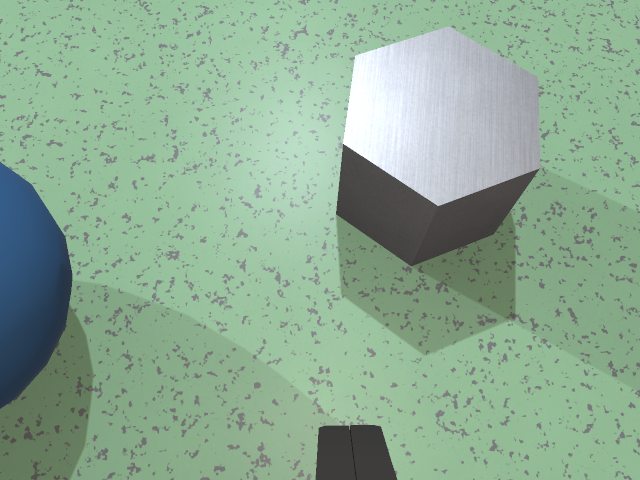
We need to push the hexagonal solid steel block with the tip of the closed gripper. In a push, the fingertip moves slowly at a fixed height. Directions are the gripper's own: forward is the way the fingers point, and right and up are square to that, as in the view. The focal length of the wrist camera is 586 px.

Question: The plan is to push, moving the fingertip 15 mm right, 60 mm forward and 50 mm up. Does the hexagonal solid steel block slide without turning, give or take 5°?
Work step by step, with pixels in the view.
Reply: The push goes from (349, 431) to (392, 145).
In the view, it goes mostly up.
The center of mass is at (429, 151). Projected to the push's height, it's at (424, 165).
The push's line passes left of the center of mass.
Pushing up, left of the center of mass, turns it clockwise.
Answer: No

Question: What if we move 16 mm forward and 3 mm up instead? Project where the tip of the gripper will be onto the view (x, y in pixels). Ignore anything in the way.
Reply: (344, 375)

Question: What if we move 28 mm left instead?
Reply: (227, 434)

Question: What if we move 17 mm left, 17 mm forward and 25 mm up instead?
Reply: (276, 302)
